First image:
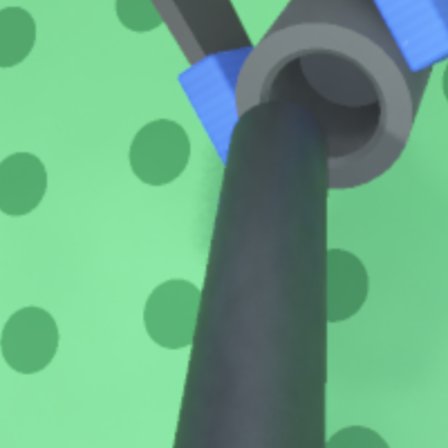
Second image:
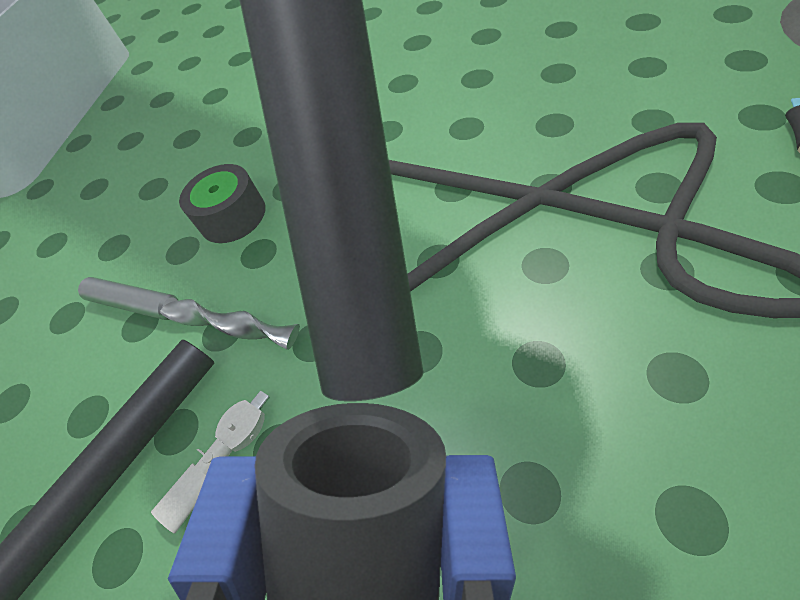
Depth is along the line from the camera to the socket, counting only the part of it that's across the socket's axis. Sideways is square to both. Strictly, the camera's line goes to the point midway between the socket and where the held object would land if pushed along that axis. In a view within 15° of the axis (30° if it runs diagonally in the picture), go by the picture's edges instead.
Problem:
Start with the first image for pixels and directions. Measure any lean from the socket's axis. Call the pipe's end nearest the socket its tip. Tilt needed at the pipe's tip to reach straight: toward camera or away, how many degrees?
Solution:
Toward, 6°
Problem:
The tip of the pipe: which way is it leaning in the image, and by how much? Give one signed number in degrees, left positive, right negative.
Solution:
11°
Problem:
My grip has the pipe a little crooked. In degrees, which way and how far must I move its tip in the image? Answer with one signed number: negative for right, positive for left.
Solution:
-11°
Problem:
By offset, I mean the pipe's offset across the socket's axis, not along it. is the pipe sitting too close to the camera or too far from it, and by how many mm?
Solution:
too far from the camera, 2 mm
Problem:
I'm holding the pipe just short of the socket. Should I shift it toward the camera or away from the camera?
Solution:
I should shift it toward the camera.
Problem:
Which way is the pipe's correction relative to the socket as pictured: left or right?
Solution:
Right
